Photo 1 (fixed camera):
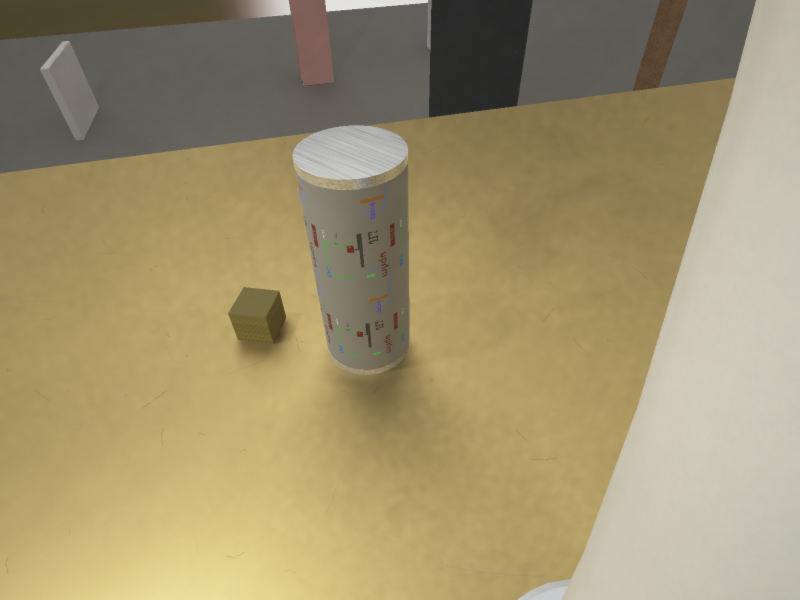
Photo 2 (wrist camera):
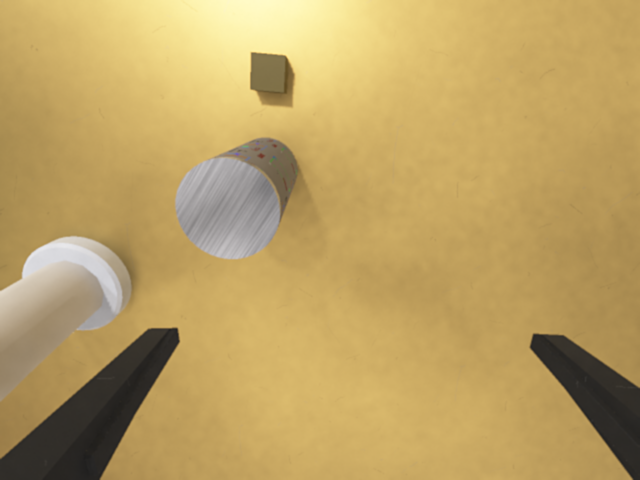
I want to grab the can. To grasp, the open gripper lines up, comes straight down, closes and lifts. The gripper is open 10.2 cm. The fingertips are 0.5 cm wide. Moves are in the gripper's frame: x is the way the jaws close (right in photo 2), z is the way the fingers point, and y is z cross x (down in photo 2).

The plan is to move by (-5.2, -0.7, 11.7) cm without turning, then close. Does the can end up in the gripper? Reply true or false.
true

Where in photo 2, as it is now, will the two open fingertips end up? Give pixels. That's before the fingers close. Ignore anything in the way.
(163, 205) and (336, 208)

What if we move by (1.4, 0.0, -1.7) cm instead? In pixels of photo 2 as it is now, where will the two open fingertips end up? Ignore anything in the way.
(211, 376) and (627, 383)

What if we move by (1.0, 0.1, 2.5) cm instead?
(233, 295) and (519, 300)

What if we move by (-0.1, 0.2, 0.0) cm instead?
(175, 339) and (524, 344)
